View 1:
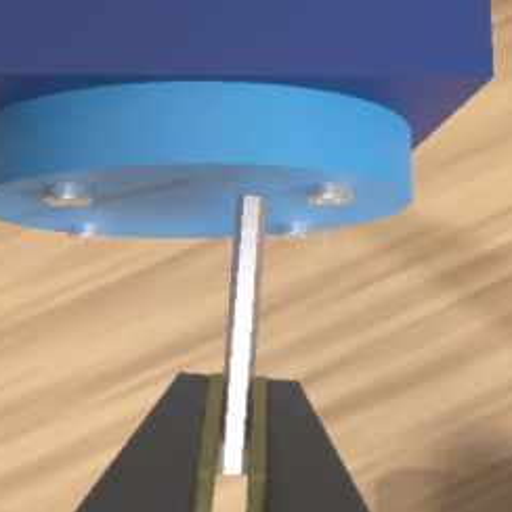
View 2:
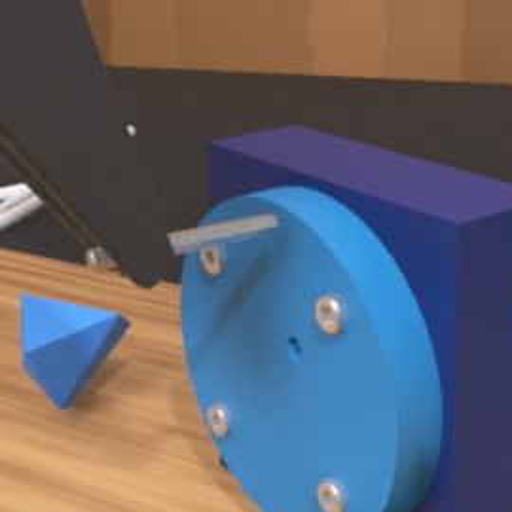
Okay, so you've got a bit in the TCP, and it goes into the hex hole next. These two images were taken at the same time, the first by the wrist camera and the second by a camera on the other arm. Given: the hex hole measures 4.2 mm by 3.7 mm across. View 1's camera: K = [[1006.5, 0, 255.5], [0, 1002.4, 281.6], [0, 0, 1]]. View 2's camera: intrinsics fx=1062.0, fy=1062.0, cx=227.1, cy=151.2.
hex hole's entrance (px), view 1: [239, 201]
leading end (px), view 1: [252, 196]
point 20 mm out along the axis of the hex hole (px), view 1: [242, 341]
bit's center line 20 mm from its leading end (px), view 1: [239, 364]
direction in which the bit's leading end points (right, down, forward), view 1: [0.07, -0.99, 0.11]
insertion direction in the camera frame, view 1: [-0.02, -1.00, 0.09]
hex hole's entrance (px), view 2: [294, 348]
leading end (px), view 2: [273, 223]
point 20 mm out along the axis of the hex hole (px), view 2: [197, 381]
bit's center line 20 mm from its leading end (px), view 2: [165, 245]
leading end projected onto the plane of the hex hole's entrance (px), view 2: [290, 219]
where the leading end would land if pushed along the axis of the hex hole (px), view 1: [251, 166]

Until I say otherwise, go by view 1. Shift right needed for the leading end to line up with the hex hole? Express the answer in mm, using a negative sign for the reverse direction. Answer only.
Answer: -1.7

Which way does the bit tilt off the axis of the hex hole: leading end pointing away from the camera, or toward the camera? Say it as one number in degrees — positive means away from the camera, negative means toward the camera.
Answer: 1

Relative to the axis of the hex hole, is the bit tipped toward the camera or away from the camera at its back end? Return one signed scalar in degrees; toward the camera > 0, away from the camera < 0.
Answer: 1

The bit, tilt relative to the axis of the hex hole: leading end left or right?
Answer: right

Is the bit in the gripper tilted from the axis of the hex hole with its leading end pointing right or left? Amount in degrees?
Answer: right, 5 degrees

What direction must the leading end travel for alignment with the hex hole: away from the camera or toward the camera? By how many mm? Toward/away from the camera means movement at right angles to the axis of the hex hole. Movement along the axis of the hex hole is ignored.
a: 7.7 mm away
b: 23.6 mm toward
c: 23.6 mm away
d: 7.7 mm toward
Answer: c

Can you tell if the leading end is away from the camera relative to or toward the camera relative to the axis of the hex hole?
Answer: toward

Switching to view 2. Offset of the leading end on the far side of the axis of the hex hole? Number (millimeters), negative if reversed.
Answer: -10.3
